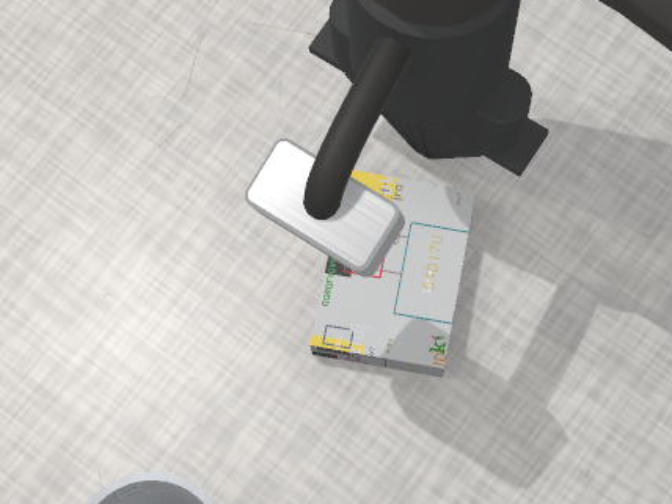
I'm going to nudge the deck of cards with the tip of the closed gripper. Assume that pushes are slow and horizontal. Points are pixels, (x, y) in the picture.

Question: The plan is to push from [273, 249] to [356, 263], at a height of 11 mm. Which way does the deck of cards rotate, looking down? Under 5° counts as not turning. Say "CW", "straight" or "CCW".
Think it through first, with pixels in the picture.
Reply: In the picture, it goes mostly right.
The center of mass is at [394, 272].
The push's line passes through the center of mass.
Pushing right, through the center of mass, slides it with almost no turn.
Answer: straight
